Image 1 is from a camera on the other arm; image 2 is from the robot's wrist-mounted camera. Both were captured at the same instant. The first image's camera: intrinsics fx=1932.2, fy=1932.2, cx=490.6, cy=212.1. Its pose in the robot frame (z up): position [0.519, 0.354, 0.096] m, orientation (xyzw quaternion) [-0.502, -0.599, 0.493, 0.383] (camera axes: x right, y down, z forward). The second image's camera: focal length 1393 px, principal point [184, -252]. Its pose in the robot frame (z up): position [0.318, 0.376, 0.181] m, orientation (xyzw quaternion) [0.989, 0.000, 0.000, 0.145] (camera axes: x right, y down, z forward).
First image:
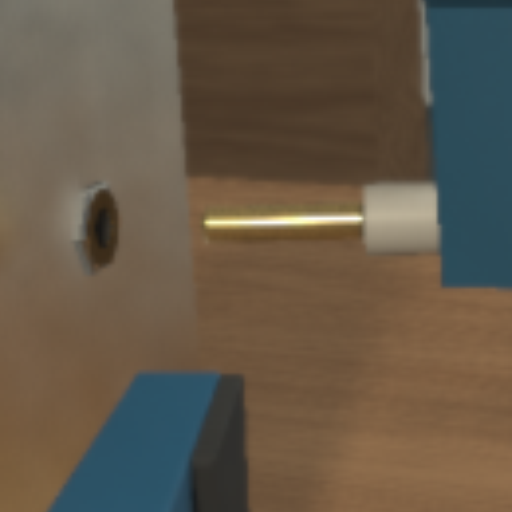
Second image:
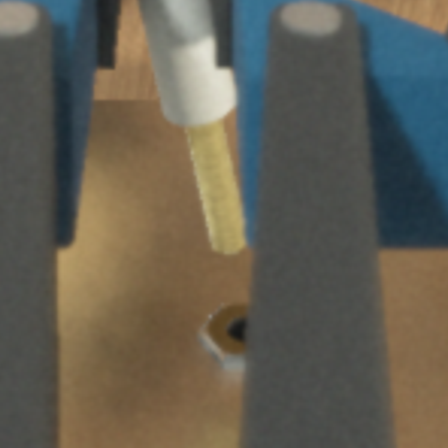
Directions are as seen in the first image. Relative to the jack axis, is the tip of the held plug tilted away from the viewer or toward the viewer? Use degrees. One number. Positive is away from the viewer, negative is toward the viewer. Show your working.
If it were straight, the held plug would be seen about 70° from end-on
It's seen about 81° from end-on
Its rear end leans 81 - 70 = 11° away from the viewer, so its tip points toward the viewer
Final answer: -11
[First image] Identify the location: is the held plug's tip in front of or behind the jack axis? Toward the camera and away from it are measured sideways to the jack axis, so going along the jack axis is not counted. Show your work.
The first image: tip at [203, 225], jack at [103, 228]
The second image: tip at [230, 245], jack at [246, 329]
Let g be the gap along the axis, d the offset away from the first image's camera, and s the offset downward in the first image
s ≈ -0.5 mm
In the first image it looks 10.9 mm out along the axis: 0.92 g + 0.4 d = 10.9
In the second image it looks -1.8 mm across the axis (right is positive): -0.98 d + 0.18 s = -1.8
Solving: g = 11.1 mm, d = 1.7 mm
Final answer: behind
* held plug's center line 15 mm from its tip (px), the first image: [339, 221]
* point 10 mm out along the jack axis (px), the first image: [188, 229]
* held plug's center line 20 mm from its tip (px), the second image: [195, 88]
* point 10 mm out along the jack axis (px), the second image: [247, 254]
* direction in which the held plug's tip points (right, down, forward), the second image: [0.20, 0.94, 0.28]
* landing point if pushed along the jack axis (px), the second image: [229, 329]
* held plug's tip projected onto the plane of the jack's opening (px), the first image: [109, 223]
